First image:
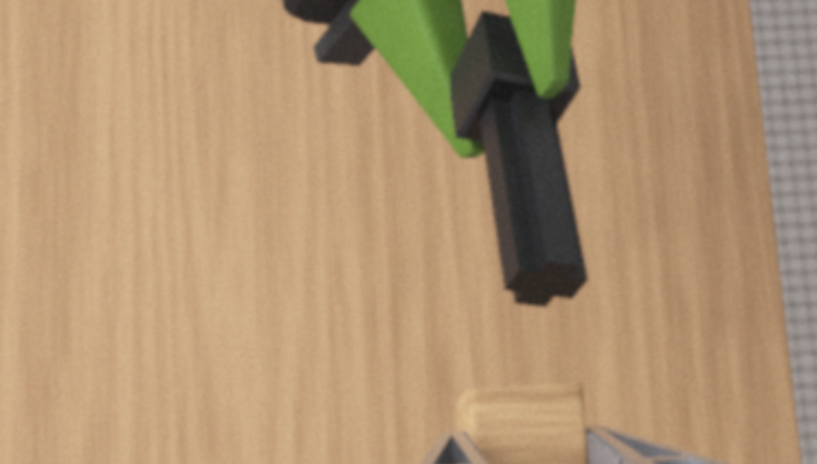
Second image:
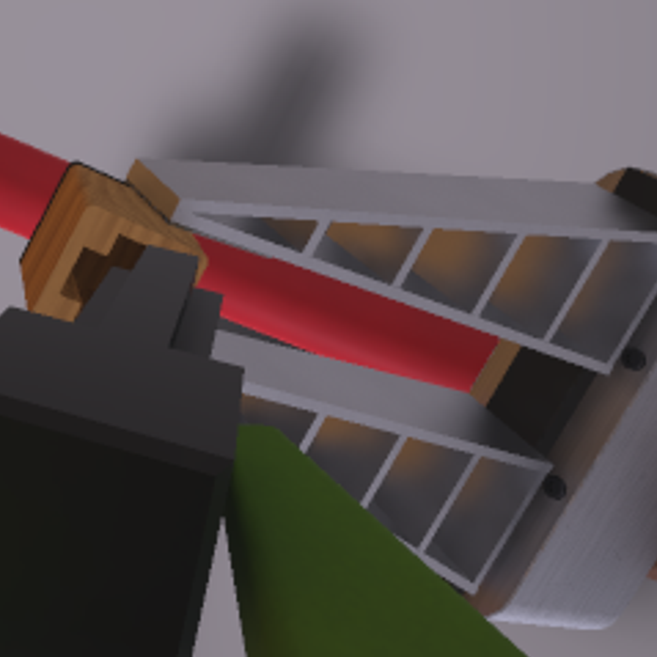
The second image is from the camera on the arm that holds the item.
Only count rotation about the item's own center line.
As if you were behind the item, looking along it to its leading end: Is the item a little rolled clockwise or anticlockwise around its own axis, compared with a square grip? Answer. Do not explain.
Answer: Clockwise
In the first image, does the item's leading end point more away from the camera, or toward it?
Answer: Toward
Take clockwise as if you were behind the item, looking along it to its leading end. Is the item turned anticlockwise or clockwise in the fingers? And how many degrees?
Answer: Clockwise, 11°
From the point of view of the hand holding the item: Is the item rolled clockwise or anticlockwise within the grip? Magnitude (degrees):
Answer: Clockwise, 11°
